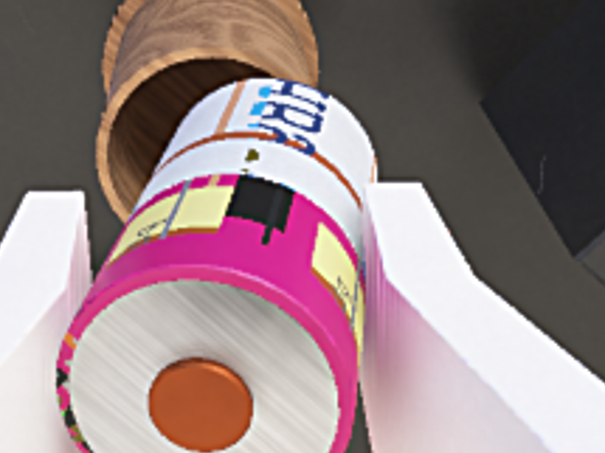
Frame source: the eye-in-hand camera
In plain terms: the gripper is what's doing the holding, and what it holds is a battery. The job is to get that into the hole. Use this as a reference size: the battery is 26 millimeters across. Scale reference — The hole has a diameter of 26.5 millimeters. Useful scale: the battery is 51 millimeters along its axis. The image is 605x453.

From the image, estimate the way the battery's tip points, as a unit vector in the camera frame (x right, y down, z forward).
[0.15, -0.42, 0.89]
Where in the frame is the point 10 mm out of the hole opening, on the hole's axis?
(211, 189)
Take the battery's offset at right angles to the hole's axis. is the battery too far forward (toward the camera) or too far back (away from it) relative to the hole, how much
too far back, 1.3 mm
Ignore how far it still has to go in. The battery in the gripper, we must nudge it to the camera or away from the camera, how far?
To the camera, 1.3 mm.
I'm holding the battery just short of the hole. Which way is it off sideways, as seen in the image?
Right.
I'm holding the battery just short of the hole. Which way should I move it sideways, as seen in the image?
Left.
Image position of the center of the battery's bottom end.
(271, 178)
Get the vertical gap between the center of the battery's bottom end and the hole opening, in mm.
4.8 mm
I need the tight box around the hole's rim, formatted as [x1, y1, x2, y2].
[106, 57, 315, 250]
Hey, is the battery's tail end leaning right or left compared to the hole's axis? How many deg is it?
Left, 10°
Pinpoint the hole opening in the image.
(211, 157)
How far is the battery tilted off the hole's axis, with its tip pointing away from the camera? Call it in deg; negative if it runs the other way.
1
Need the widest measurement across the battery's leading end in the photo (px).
210 px
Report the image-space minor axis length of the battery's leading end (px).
192 px
